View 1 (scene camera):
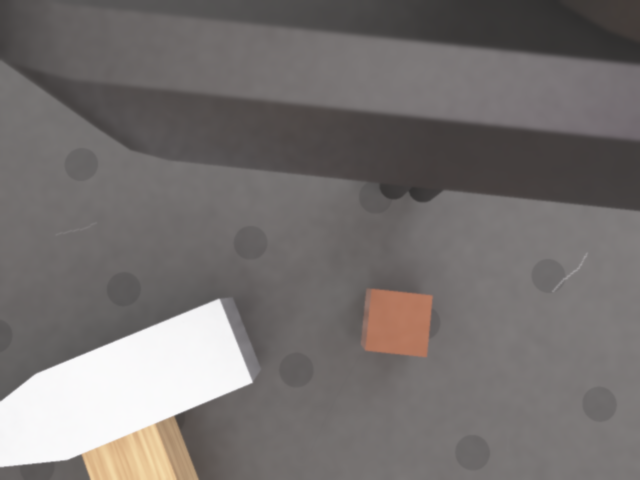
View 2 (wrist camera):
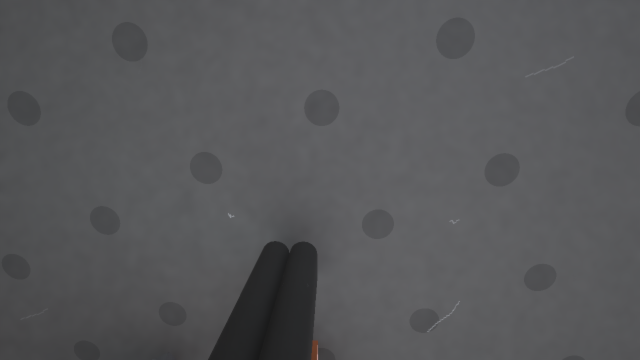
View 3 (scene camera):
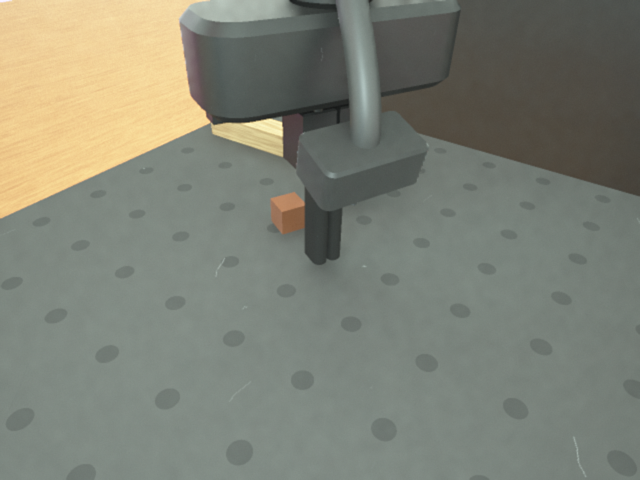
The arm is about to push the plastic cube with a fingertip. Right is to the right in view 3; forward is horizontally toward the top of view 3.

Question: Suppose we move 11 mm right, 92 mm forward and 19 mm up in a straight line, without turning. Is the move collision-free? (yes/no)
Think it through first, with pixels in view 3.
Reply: Path of the gripper's tip: (322, 254) to (335, 167)
Height above the table: 8 mm to 27 mm
After 75 mm, a finger hits the hammer at (338, 169).
Answer: no
